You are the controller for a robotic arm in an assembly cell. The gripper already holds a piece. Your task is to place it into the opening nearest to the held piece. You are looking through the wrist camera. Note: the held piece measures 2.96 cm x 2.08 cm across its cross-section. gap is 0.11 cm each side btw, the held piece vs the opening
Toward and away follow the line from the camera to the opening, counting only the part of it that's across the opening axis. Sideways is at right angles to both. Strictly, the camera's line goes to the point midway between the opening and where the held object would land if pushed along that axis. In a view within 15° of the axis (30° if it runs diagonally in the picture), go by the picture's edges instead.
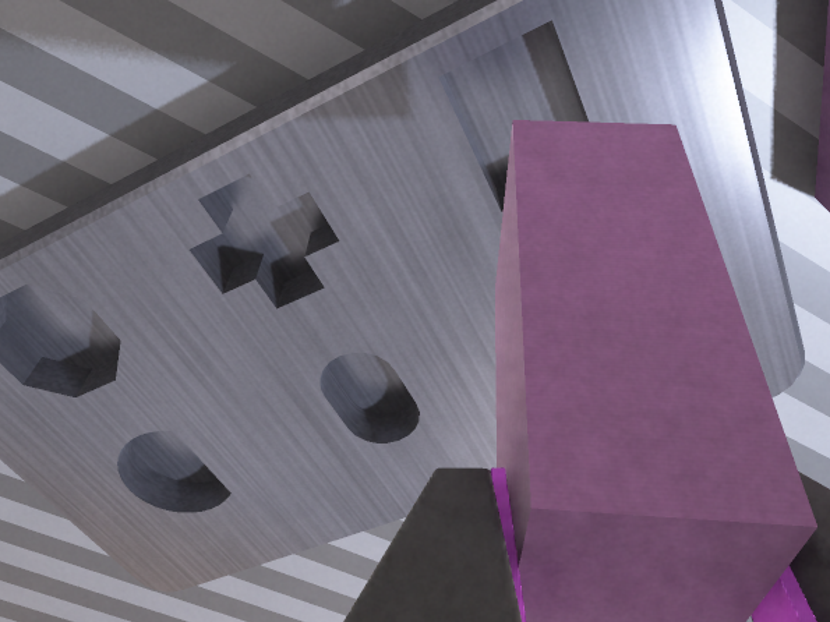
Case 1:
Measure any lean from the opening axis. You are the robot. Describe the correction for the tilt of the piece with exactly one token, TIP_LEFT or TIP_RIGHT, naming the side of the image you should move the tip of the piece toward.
TIP_LEFT
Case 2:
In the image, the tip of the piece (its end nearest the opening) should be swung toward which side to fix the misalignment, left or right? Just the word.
left
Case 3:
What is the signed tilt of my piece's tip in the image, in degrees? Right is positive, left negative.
7.7°
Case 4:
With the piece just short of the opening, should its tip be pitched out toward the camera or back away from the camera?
Back away from the camera
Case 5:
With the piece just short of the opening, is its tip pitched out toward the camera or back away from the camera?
Out toward the camera
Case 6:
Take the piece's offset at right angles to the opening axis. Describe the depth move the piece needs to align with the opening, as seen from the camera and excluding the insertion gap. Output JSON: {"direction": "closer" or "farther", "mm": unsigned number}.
{"direction": "farther", "mm": 2}
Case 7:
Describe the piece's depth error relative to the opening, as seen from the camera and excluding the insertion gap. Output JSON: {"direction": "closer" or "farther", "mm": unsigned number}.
{"direction": "closer", "mm": 2}
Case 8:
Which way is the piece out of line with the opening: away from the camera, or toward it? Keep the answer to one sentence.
It is out of line toward the camera.
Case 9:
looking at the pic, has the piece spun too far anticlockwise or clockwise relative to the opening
clockwise
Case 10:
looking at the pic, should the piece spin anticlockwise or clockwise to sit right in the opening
anticlockwise
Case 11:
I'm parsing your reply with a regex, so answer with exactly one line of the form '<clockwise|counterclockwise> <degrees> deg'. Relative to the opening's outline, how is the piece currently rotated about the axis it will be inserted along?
clockwise 26.6 deg
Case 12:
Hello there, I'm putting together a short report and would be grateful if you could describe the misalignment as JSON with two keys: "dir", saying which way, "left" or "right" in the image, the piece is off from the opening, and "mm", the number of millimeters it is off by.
{"dir": "right", "mm": 2}
